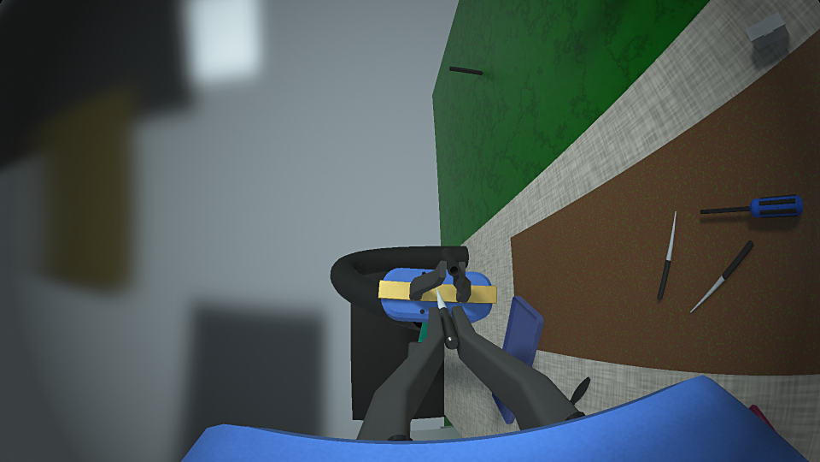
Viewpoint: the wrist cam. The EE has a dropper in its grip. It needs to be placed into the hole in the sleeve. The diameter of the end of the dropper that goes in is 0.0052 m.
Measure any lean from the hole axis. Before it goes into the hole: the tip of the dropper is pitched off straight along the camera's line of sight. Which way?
Away from the lens

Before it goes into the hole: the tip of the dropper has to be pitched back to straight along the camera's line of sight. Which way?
Toward the lens

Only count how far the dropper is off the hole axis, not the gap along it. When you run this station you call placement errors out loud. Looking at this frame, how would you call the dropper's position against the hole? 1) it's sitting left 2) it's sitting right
1

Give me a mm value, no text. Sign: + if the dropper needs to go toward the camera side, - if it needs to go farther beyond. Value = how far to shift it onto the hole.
2

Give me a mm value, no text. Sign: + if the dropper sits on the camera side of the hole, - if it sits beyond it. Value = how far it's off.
-2

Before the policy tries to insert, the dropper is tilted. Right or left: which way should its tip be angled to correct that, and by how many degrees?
Right, 2 degrees
